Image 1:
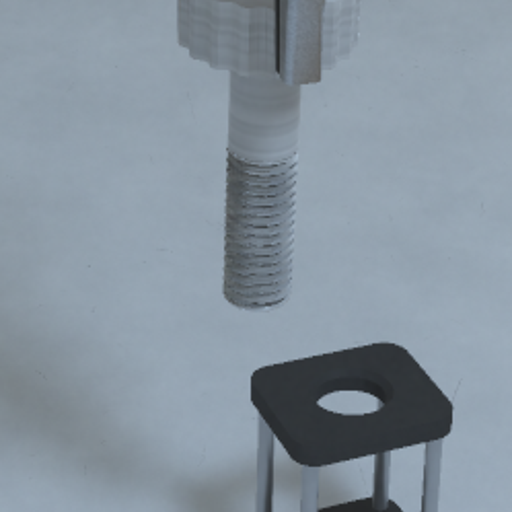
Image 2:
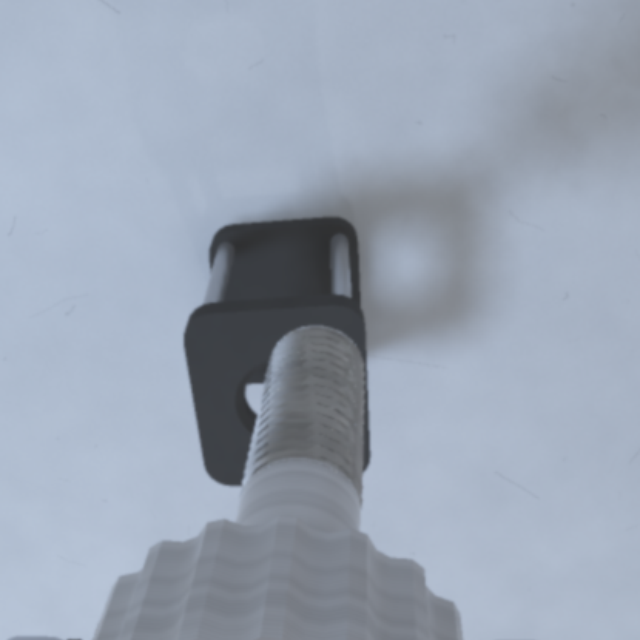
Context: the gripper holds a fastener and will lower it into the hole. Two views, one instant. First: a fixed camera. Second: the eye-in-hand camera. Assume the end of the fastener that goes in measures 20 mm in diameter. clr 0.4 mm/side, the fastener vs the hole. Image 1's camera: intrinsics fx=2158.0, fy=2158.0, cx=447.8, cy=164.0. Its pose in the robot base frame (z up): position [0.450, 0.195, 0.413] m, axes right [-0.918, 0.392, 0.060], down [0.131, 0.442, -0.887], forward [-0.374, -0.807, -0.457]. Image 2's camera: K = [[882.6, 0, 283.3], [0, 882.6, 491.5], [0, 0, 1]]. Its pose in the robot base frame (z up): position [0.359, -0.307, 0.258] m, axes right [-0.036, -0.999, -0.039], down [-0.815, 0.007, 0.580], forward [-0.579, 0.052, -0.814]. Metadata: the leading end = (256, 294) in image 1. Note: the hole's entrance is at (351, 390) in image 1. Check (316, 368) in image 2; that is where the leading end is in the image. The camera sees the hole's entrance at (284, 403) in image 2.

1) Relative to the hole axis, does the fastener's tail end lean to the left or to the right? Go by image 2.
left
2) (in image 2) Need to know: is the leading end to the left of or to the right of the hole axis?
right
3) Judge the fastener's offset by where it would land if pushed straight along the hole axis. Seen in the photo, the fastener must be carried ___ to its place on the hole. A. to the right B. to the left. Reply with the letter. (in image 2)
B
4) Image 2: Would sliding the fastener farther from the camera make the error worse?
No
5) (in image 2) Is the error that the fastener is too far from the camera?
No
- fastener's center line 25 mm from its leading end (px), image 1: (259, 219)
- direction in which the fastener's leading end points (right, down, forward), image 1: [-0.08, 0.87, 0.49]
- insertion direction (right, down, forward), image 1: [-0.06, 0.89, 0.46]
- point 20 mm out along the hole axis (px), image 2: (281, 446)
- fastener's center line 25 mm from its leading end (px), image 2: (309, 432)
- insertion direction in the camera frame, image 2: [0.04, -0.58, 0.81]
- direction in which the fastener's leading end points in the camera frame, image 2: [0.08, -0.58, 0.81]
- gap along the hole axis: 3.25 cm
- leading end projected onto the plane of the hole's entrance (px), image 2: (317, 303)
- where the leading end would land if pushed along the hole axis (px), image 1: (254, 390)
